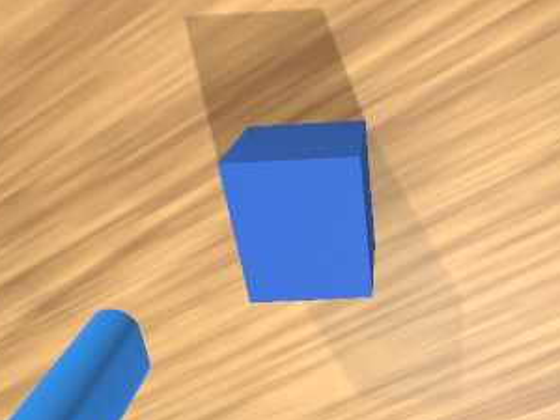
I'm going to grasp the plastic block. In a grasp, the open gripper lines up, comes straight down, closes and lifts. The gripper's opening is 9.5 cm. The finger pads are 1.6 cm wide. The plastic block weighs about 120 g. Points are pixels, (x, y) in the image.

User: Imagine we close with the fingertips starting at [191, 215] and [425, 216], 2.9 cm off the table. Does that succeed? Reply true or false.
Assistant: true
